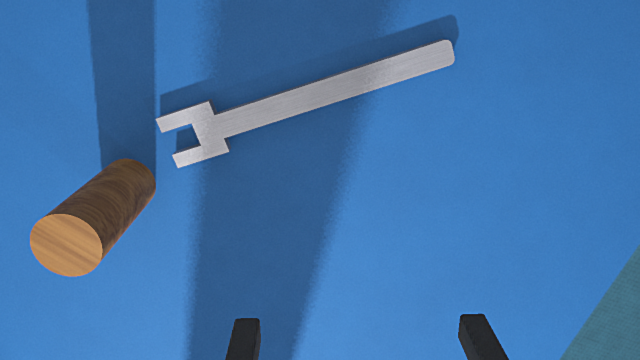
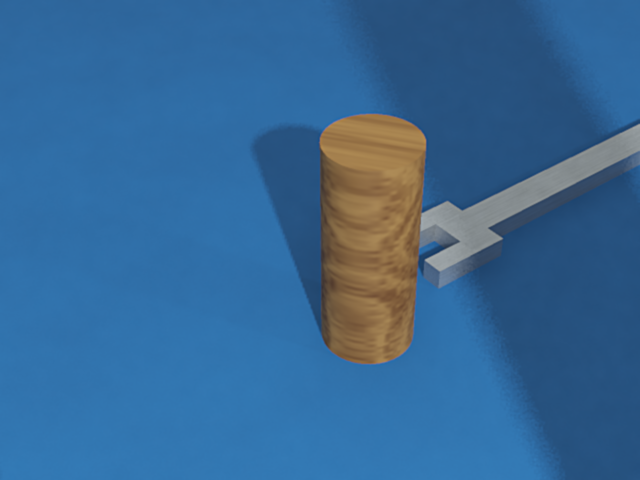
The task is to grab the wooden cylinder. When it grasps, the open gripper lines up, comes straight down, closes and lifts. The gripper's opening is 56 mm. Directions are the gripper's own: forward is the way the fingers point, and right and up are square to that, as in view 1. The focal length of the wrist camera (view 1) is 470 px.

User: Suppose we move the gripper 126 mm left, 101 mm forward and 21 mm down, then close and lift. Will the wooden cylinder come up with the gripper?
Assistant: Yes.
